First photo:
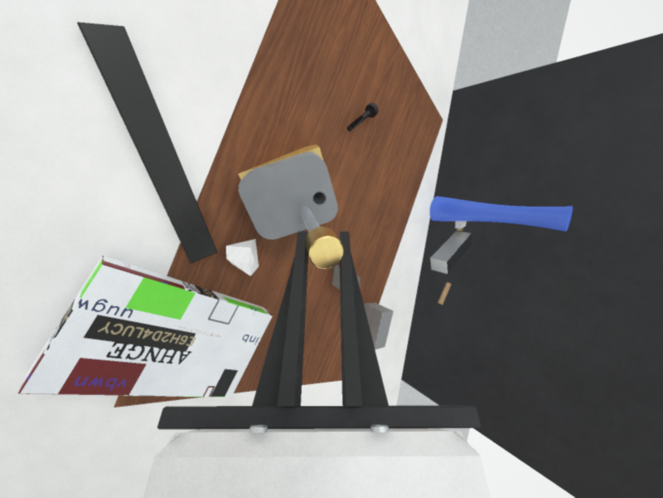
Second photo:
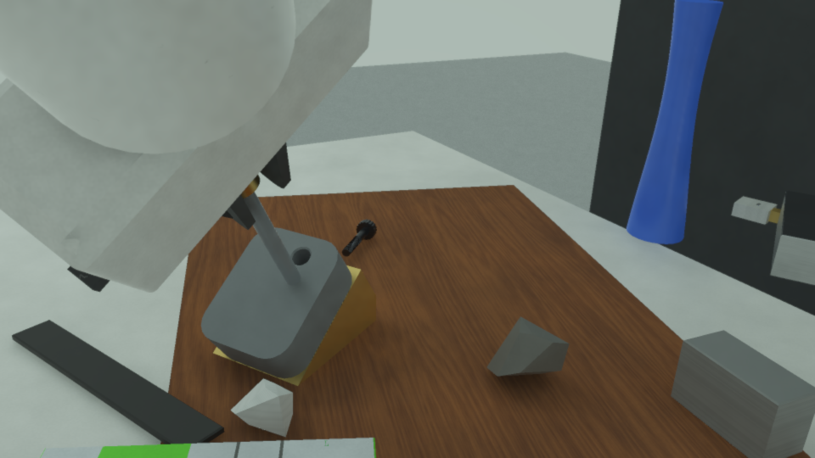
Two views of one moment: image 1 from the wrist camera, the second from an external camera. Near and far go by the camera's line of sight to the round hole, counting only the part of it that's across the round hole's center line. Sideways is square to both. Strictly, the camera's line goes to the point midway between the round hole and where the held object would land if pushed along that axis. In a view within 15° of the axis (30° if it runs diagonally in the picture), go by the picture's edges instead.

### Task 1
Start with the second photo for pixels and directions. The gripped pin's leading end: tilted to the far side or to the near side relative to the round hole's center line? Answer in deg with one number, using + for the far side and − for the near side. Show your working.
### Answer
If it were straight, the gripped pin would be seen about 39° from end-on
It's seen about 44° from end-on
Its rear end leans 44 - 39 = 5° to the far side, so its leading end points to the near side
So: -5
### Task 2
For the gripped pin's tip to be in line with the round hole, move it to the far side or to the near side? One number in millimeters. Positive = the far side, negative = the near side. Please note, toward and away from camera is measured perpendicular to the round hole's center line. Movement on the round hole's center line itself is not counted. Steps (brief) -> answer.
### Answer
The second photo: leading end at (293, 278), round hole at (300, 256)
The first photo: leading end at (304, 211), round hole at (319, 198)
Let g be the gap along the axis, d the offset away from the second photo's camera, and s the offset to the right in the second photo
s ≈ -8.0 mm
In the second photo it looks -6.1 mm out along the axis: 0.65 g + 0.76 d + 0.02 s = -6.1
In the first photo it looks 4.4 mm out along the axis: 0.28 g - 0.82 d + 0.51 s = 4.4
Solving: g = 2.1 mm, d = -9.6 mm
So: 9.6
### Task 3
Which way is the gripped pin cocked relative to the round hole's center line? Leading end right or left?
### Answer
left
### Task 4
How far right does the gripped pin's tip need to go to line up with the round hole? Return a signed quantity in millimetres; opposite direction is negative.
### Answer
8.0
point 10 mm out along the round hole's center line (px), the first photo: (320, 203)
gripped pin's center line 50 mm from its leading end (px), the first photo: (318, 237)
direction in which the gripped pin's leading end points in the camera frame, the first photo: [-0.23, -0.39, 0.89]
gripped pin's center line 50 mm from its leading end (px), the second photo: (246, 196)
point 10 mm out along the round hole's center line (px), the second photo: (291, 243)
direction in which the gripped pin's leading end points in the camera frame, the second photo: [0.22, 0.65, 0.72]
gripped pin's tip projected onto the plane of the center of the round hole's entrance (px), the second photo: (295, 281)
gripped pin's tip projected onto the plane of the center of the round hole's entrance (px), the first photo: (304, 210)
